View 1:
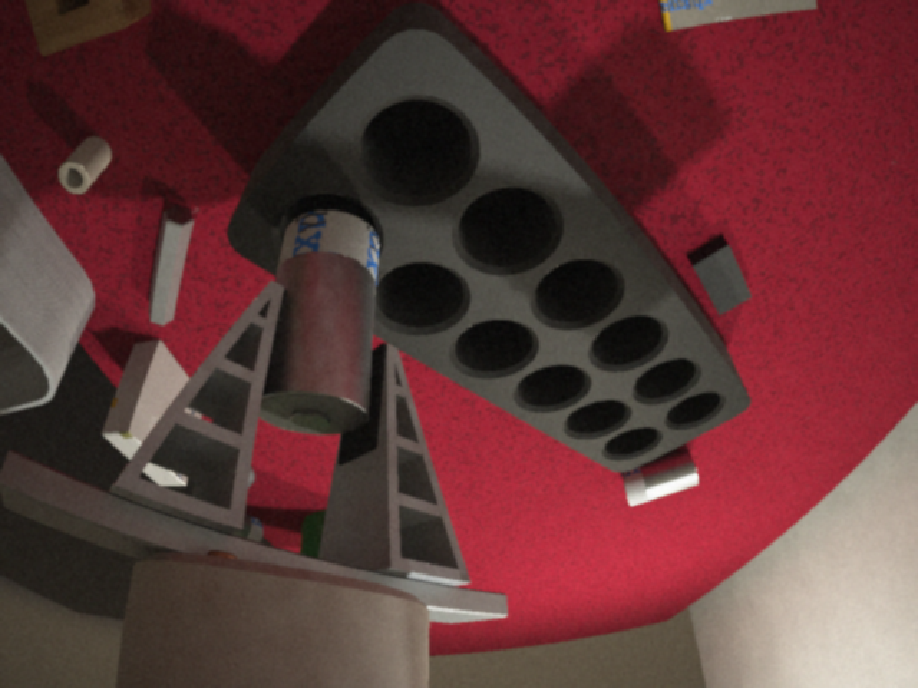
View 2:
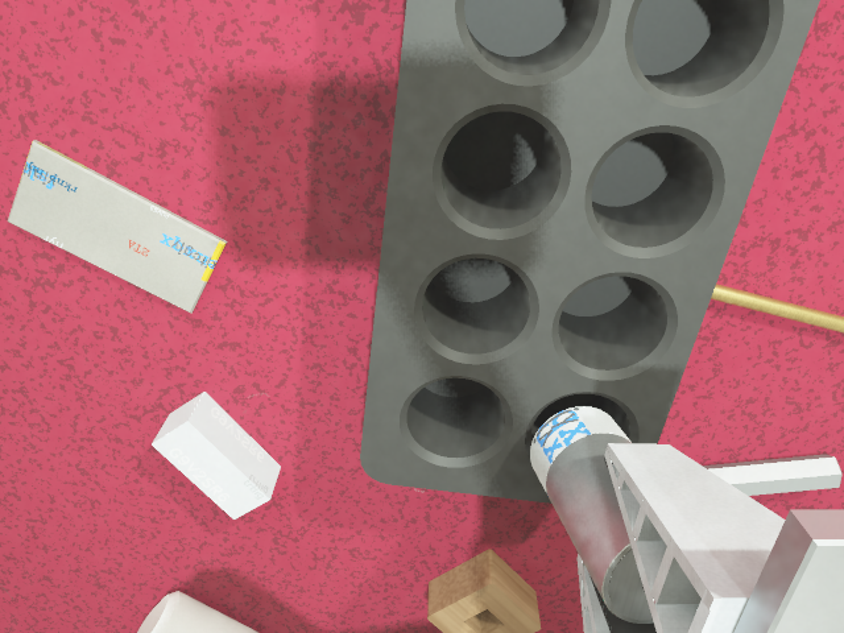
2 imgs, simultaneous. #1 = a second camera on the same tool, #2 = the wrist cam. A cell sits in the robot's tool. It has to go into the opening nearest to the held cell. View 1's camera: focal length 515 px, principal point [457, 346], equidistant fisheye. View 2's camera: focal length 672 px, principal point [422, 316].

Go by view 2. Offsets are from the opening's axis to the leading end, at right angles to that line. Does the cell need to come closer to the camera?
No.

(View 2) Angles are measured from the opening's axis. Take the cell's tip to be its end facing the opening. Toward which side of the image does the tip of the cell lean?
Left

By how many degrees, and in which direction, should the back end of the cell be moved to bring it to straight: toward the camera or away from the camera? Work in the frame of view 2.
2°, away from the camera

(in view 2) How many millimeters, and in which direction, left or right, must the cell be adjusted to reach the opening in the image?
2 mm, right
